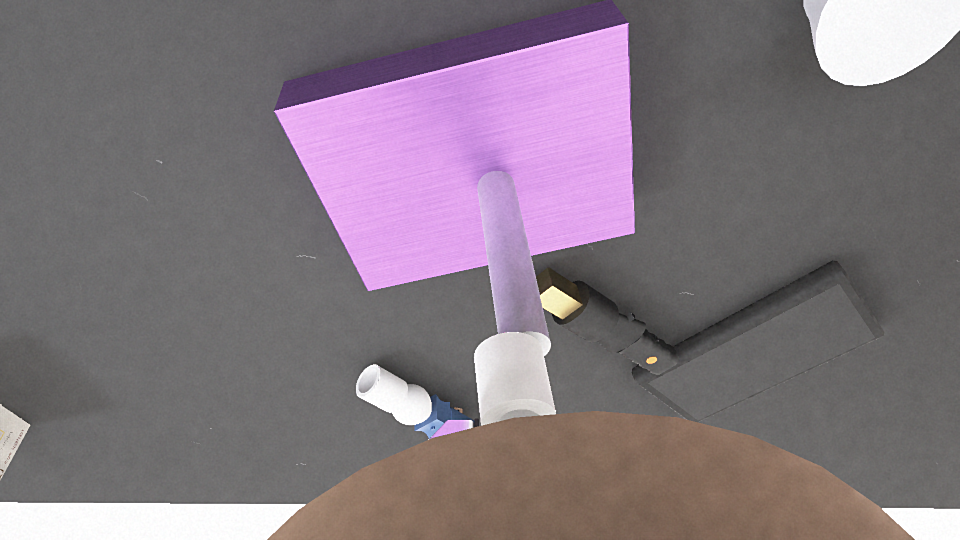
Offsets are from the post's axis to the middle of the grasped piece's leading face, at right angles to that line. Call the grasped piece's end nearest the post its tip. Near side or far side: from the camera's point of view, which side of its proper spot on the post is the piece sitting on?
Far side
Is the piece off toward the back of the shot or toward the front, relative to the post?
Toward the back
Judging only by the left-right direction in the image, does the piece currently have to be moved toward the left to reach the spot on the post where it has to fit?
No
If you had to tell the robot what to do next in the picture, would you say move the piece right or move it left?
I'd say move it right.
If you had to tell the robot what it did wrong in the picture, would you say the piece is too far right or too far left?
I'd say it's too far left.
